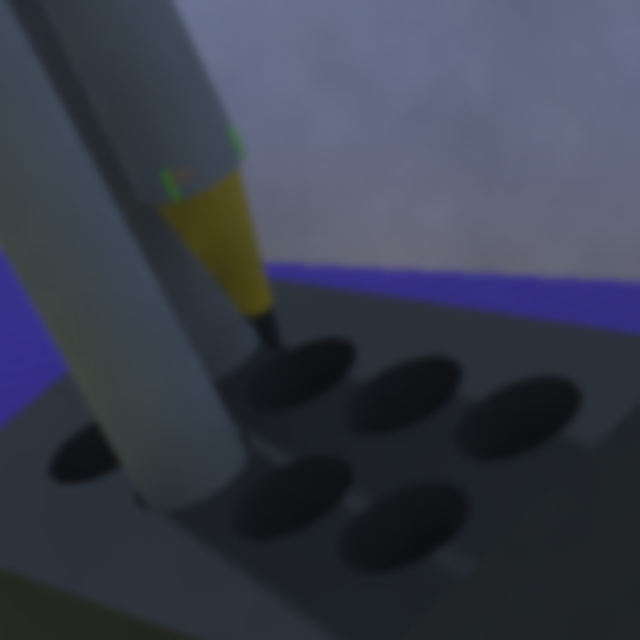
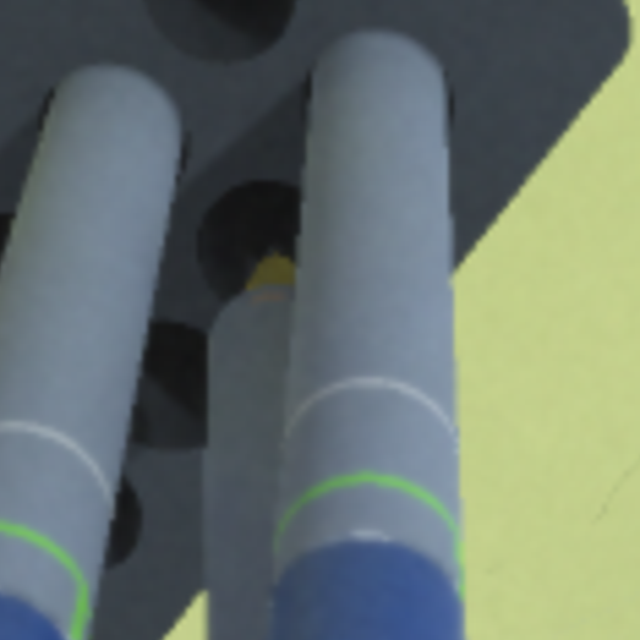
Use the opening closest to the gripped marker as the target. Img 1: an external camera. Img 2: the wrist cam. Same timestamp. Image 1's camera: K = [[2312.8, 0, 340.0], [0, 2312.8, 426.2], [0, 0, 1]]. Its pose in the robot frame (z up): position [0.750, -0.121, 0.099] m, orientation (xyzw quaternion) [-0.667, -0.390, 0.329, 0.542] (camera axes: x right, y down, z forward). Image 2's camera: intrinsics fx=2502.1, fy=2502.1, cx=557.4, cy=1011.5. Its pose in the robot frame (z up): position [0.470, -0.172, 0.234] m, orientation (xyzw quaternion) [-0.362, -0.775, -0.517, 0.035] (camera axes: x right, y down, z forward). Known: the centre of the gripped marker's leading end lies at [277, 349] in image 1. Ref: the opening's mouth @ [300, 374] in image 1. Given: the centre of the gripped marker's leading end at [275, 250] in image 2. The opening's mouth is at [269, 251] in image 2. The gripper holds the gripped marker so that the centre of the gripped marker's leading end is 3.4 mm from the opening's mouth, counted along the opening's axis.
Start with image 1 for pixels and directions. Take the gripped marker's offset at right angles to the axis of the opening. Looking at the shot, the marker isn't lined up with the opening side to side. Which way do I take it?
Right
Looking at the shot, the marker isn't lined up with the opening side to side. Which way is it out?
Left
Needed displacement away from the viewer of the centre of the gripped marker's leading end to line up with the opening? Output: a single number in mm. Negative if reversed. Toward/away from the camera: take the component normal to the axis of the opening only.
-1
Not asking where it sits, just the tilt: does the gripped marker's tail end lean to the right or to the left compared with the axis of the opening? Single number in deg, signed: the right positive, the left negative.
1
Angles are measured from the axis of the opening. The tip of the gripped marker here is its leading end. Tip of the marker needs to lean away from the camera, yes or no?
Yes
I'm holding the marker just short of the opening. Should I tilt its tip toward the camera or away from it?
Away from the camera.
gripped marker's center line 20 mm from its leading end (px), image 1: [203, 196]
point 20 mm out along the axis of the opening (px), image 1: [225, 227]
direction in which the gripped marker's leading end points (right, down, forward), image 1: [0.39, 0.81, 0.43]
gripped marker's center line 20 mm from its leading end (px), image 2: [279, 339]
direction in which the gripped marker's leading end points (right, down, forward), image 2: [-0.10, -0.63, 0.77]
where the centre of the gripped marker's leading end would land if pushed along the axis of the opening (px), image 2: [277, 236]
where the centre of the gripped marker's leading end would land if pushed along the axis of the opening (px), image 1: [289, 373]
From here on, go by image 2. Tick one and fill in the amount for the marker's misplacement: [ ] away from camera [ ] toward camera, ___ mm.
Toward camera, 2 mm
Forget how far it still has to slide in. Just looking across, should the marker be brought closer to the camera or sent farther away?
farther away
